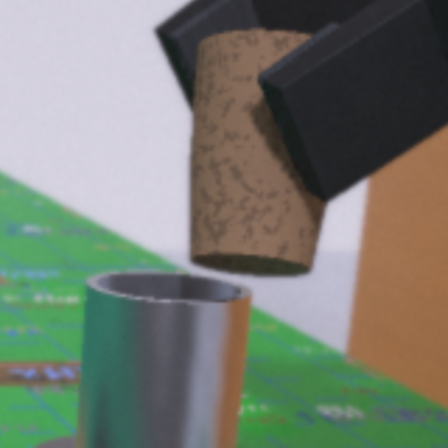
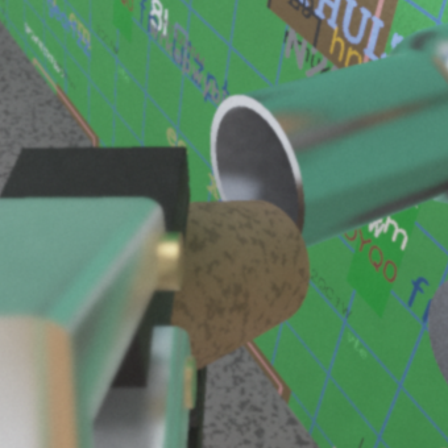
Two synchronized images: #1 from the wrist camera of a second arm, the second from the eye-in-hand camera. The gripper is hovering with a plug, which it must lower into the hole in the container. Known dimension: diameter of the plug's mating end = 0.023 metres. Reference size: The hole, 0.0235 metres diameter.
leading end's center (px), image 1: (250, 265)
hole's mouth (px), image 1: (168, 286)
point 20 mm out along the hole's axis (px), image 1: (179, 157)
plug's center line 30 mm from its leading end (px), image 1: (272, 73)
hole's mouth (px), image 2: (254, 177)
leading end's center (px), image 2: (260, 262)
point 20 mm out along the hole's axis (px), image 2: (141, 213)
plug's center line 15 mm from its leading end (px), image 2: (190, 282)
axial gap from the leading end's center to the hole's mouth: 4.6 mm
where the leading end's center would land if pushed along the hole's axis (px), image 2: (284, 252)
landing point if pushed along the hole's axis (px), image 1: (247, 294)

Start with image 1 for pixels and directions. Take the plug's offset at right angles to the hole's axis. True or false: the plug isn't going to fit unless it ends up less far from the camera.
False

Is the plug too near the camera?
Yes

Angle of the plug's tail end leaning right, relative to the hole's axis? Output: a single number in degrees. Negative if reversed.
+1

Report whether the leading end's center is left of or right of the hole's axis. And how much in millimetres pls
right, 12.6 mm

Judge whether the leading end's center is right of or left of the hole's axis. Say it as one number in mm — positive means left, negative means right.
-12.6

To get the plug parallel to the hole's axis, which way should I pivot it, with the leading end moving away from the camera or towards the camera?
away

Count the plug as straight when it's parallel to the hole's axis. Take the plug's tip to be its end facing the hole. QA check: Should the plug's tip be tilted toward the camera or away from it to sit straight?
The tip should be tilted 19° away from the camera.

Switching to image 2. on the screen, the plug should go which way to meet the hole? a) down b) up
b

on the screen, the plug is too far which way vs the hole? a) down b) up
a

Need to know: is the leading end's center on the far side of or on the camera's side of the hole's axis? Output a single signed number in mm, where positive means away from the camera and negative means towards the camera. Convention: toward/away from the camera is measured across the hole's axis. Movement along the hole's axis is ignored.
-1.1

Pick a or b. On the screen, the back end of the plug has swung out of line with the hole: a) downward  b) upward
b

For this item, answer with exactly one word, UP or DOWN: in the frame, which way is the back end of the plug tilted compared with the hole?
UP
